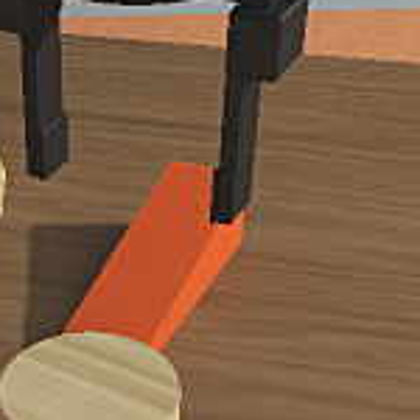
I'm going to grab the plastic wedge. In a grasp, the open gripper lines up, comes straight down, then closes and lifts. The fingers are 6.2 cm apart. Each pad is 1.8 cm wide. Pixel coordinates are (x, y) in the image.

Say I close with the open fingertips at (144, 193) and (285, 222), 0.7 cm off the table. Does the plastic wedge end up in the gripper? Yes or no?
No
